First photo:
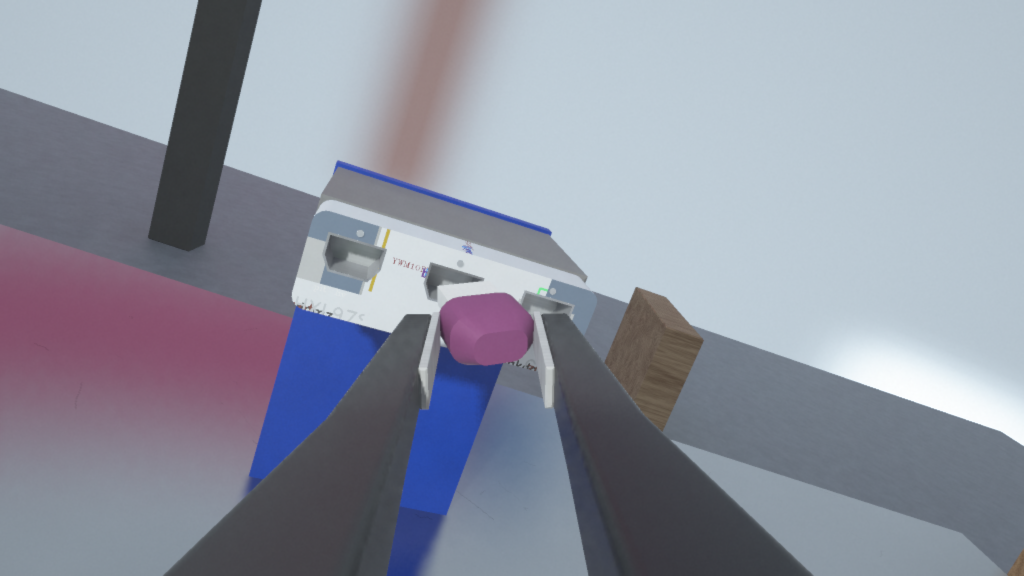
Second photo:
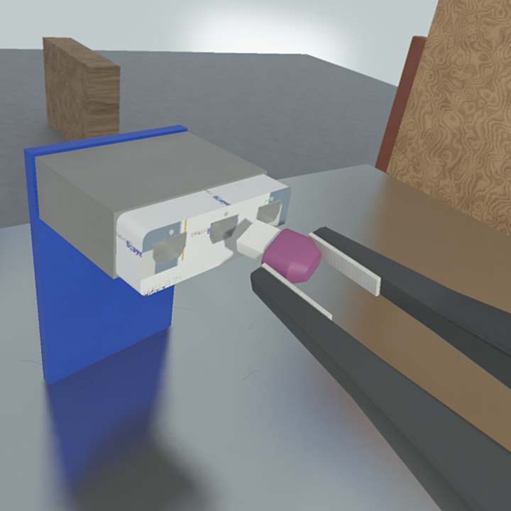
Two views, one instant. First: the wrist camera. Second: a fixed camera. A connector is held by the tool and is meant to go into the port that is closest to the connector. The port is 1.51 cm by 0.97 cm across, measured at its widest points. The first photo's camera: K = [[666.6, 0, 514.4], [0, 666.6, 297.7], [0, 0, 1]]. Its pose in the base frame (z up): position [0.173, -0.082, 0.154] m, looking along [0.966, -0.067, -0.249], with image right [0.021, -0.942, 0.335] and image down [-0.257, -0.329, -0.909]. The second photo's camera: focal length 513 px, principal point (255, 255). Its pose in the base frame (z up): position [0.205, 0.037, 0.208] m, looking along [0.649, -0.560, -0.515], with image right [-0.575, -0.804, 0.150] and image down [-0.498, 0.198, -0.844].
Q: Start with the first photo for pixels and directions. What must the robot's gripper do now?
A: Swing the connector's rear end 10 degrees to the left and 6 degrees nearer to the camera, pivoting on its tip. Roll it 19 degrees clockwise, as seen from its rear end. Move the connector 2 mm to the left. Then slide it straight in.
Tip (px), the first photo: (463, 298)
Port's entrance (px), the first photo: (451, 287)
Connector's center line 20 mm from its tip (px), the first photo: (486, 327)
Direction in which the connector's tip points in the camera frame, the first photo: [-0.34, -0.36, 0.87]
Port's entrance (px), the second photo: (223, 229)
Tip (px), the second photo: (246, 237)
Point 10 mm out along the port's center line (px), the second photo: (240, 239)
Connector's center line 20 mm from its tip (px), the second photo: (288, 256)
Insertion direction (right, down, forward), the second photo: [-0.72, -0.45, 0.53]
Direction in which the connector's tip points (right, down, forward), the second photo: [-0.84, -0.38, 0.38]
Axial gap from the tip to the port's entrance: 12 mm
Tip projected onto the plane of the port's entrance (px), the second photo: (227, 226)
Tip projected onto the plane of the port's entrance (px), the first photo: (460, 286)
